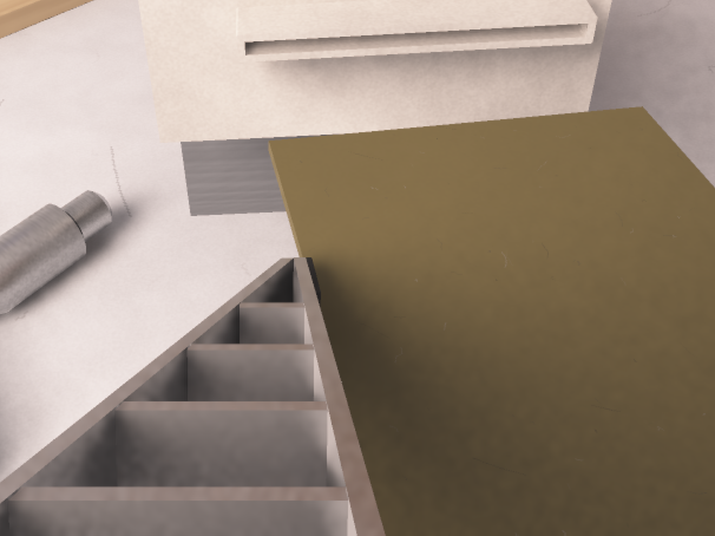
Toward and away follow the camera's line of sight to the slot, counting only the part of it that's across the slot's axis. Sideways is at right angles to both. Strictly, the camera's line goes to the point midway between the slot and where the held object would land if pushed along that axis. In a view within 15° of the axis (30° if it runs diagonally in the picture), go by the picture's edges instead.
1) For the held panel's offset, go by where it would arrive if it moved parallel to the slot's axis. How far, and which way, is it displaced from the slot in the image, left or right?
3.2 mm right
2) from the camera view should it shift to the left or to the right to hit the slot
to the left
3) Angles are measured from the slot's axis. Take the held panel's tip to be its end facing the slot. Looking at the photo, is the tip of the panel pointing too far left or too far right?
It's pointing too far left.
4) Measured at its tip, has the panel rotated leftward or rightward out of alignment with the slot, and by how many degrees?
Leftward, 8.4°
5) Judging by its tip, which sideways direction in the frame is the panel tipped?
Left
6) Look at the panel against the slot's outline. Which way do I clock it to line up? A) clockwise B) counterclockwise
B
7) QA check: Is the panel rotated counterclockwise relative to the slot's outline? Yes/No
No
